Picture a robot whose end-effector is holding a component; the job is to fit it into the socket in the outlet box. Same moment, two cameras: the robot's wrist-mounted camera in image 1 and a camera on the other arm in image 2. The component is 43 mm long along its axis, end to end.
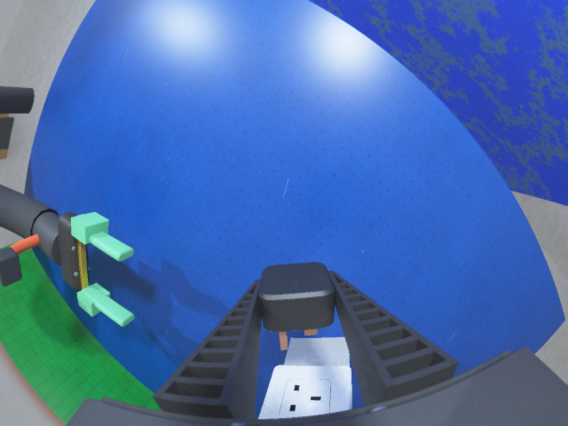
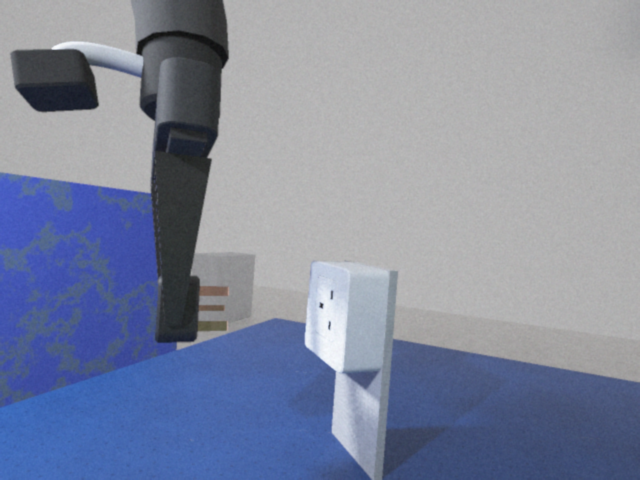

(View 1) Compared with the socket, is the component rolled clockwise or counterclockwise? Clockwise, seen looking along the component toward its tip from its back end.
counterclockwise
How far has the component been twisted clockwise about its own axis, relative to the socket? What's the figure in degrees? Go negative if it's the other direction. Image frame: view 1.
-11
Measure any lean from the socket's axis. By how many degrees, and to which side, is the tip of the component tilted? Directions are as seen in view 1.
2° to the left
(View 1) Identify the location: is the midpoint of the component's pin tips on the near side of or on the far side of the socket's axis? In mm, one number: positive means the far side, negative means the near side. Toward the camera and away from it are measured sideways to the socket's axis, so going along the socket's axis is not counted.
0.0
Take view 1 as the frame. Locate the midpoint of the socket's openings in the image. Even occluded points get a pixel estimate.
x=306, y=398
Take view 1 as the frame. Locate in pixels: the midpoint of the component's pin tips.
x=299, y=334
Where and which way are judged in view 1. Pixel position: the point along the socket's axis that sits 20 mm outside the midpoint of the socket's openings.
x=304, y=384
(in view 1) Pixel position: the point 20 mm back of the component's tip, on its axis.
x=297, y=309
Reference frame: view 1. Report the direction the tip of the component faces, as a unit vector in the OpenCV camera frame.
[0.08, 0.98, 0.20]
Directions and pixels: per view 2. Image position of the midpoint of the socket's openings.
x=325, y=307
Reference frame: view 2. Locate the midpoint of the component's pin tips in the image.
x=225, y=308
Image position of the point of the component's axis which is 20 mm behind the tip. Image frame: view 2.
x=194, y=308
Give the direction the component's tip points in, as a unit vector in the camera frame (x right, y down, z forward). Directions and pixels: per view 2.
[0.94, 0.06, 0.35]
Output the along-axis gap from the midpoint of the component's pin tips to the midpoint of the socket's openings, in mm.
73.0
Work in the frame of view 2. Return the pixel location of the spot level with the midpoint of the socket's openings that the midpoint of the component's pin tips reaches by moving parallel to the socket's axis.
x=325, y=307
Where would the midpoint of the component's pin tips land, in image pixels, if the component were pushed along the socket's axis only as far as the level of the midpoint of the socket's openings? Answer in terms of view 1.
x=306, y=398
